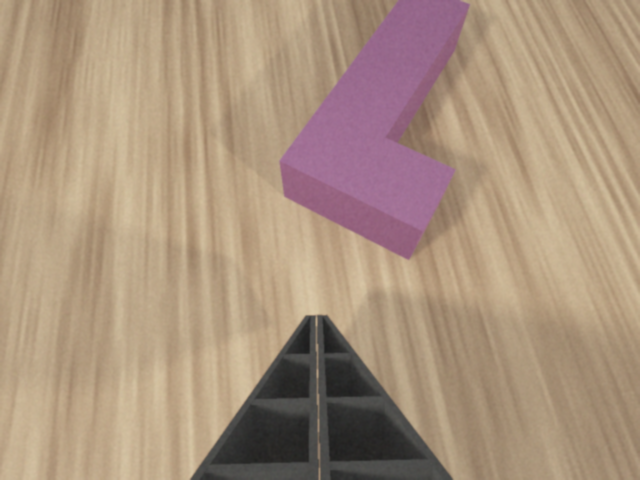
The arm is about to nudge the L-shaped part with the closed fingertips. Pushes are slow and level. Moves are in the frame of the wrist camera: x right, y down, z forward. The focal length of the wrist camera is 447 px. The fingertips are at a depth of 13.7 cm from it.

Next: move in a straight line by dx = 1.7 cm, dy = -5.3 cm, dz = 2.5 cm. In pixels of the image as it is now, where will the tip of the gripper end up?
(365, 176)

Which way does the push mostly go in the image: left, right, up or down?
up

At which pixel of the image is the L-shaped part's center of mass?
(383, 116)

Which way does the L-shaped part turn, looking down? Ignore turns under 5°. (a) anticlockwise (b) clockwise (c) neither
c

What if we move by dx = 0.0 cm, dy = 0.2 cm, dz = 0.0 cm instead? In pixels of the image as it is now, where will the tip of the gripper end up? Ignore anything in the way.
(316, 343)
